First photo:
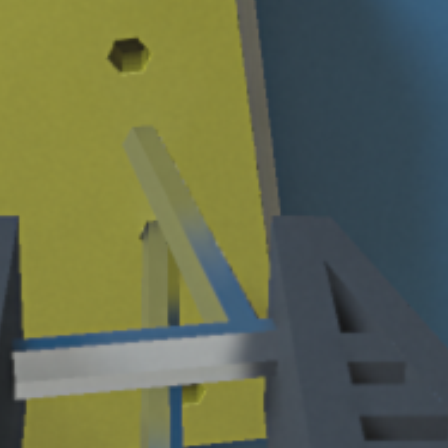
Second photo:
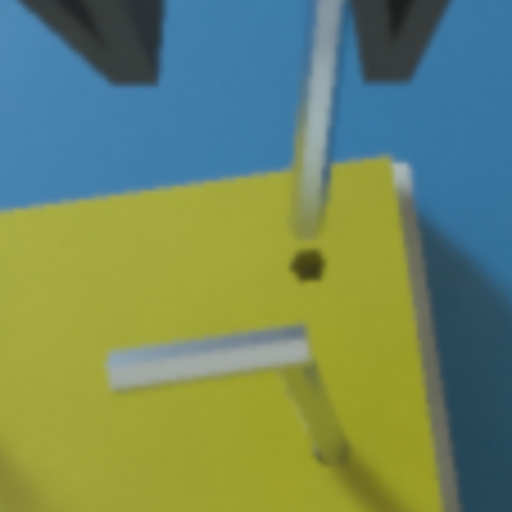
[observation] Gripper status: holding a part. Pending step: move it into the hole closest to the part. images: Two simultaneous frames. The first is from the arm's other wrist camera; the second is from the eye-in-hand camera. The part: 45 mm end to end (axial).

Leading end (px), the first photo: (142, 142)
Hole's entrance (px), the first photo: (129, 56)
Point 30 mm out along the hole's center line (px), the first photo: (124, 229)
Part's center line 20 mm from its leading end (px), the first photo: (182, 221)
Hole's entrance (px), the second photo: (309, 265)
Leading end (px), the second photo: (306, 228)
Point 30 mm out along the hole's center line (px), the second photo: (273, 159)
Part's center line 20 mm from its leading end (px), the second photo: (317, 110)
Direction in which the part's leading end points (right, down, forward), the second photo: [-0.15, 0.50, 0.85]
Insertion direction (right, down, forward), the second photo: [0.01, 0.30, 0.95]
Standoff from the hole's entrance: 15 mm
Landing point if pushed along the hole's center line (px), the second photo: (320, 274)
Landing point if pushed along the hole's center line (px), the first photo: (143, 66)
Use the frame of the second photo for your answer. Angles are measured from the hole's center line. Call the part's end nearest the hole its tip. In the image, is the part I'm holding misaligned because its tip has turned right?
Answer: No
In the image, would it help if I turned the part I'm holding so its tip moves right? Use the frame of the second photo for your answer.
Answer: Yes
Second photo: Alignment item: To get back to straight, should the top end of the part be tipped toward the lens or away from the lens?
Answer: The top end should be tipped 9° toward the lens.
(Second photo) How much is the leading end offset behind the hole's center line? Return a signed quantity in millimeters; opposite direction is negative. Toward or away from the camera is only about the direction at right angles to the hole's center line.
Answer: -1
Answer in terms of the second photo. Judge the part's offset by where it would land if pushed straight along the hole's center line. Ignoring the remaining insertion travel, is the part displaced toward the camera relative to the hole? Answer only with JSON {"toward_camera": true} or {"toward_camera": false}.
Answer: {"toward_camera": true}
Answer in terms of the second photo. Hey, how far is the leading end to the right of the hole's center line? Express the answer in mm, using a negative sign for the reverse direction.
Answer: 1
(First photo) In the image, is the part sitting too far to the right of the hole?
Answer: Yes
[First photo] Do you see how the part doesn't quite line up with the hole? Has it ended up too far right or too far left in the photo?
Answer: It's ended up too far right.
